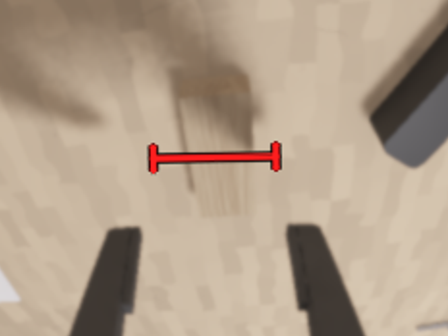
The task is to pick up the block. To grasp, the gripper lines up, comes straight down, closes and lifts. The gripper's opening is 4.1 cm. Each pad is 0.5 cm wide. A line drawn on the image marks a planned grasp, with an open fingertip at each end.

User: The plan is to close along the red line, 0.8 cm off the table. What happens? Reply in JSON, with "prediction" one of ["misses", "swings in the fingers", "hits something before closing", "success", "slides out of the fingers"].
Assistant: {"prediction": "success"}
